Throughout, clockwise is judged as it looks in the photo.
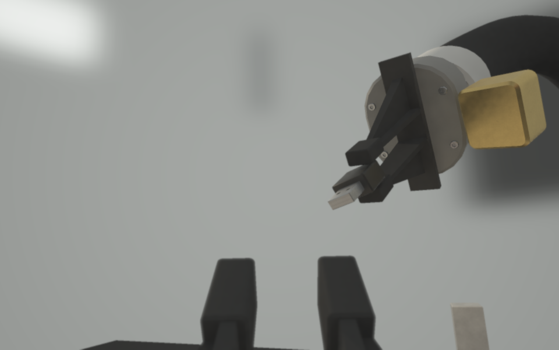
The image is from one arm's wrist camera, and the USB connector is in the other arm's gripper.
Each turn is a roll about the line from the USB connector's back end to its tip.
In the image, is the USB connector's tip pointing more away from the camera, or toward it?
toward

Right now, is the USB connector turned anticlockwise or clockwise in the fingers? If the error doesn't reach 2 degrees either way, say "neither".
anticlockwise
